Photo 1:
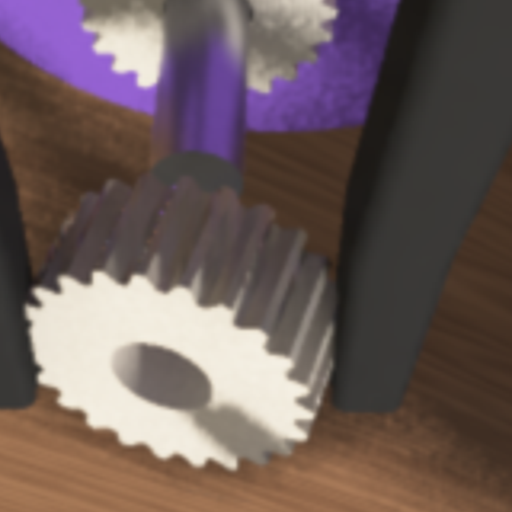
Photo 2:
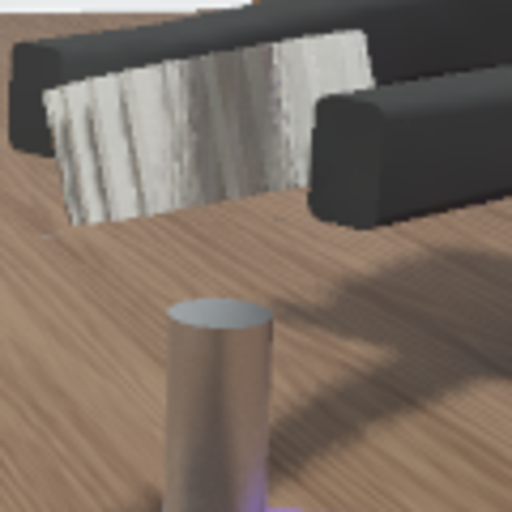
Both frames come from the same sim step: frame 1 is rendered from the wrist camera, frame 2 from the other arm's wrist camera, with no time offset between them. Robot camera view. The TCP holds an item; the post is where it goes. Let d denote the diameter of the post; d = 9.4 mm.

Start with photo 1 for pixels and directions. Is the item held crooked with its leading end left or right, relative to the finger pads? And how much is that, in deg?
17 degrees right

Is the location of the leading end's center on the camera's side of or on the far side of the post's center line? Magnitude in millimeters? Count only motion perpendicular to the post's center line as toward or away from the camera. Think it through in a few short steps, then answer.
Photo 1: leading end at [203, 280], post at [195, 183]
Photo 2: leading end at [227, 194], post at [220, 313]
Let g be the gap along the axis, d the offset away from photo 1's camera, and s the offset to the right in photo 1
s ≈ 1.4 mm
In photo 1 it looks 9.1 mm out along the axis: 0.74 g + 0.67 d = 9.1
In photo 2 it looks 10.4 mm out along the axis: 0.96 g - 0.21 d - 0.18 s = 10.4
Solving: g = 11.3 mm, d = 1.1 mm
So: 1.1 mm to the far side

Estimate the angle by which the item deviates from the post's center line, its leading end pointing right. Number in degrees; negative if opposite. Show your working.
Leading end at [203, 280]
10 mm back along its center line: [167, 362]
If it were straight, that would be at [198, 367]
The difference has a component of 30.7 px left
At about 11.06 px/mm, that's 30.7 / 11.06 = 2.8 mm
Its tail end leans asin(2.8 / 10) = 16° that way, so its leading end points right
So: 16

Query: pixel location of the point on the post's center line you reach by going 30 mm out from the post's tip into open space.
[178, 441]

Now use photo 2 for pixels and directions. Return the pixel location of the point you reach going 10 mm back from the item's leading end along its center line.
[206, 82]

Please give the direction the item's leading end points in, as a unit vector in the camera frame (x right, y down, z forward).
[0.19, 0.98, 0.01]

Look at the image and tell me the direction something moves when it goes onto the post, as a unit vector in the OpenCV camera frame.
[-0.02, 0.98, 0.20]

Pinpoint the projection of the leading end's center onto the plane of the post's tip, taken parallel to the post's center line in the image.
[223, 318]

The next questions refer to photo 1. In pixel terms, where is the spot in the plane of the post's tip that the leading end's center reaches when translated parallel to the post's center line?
[208, 191]
